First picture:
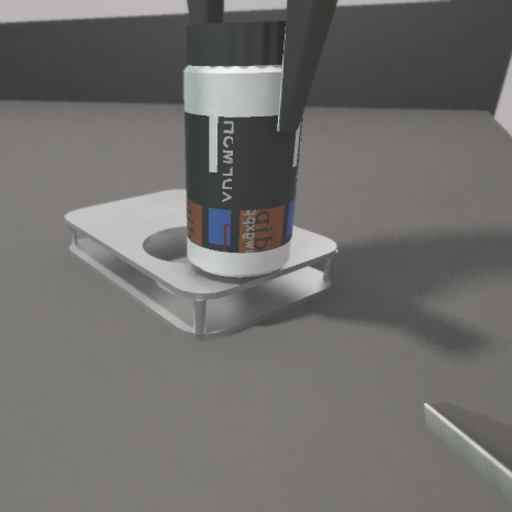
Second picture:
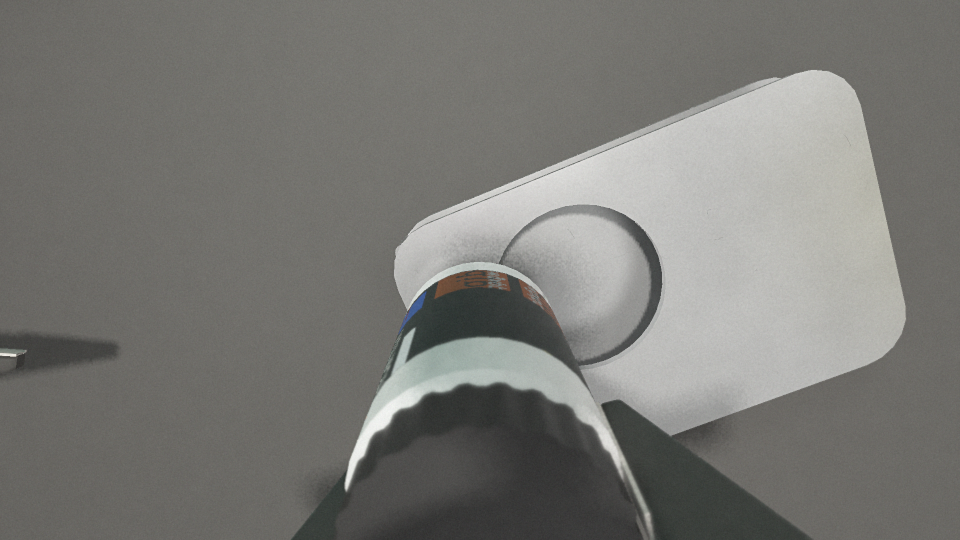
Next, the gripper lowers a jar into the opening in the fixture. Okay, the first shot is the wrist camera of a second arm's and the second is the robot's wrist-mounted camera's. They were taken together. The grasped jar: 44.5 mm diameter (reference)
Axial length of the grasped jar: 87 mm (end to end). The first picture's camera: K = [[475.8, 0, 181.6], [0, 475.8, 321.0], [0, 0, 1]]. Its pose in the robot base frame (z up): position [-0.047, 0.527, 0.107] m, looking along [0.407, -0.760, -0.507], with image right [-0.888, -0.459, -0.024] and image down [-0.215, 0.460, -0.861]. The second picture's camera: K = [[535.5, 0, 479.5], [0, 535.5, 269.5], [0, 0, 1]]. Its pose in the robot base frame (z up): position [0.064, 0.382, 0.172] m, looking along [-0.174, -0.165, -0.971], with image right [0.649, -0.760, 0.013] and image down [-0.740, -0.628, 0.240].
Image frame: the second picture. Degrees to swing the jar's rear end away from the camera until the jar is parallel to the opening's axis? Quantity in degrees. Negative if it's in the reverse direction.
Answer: 0.0
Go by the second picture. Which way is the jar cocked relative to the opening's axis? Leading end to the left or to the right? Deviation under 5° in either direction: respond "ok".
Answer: ok
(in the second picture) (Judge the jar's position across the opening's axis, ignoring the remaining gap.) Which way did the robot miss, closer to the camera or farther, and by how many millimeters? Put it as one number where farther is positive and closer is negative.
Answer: +2.7 mm
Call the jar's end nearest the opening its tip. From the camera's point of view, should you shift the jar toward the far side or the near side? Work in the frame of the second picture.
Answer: The near side
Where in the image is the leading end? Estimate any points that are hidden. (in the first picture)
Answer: [237, 257]
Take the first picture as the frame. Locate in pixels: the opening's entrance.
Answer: [193, 242]
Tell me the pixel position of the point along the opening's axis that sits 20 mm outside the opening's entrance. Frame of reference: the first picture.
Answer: [193, 202]
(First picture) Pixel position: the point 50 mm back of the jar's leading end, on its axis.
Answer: [242, 137]
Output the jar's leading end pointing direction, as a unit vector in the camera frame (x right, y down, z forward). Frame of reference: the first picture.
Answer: [0.02, 0.86, 0.51]
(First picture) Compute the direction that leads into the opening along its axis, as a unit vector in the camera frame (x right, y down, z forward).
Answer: [0.02, 0.86, 0.51]
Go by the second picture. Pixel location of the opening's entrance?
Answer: [579, 290]
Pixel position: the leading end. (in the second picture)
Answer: [479, 334]
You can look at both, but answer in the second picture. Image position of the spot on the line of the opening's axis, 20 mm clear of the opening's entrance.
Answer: [594, 311]
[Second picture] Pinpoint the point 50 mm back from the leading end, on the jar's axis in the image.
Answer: [482, 422]
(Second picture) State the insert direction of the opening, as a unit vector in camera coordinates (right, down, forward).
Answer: [-0.01, -0.24, 0.97]
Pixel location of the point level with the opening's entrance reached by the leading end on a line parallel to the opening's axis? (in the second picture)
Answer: [479, 331]
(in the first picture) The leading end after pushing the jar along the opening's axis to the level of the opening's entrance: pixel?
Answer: [237, 263]
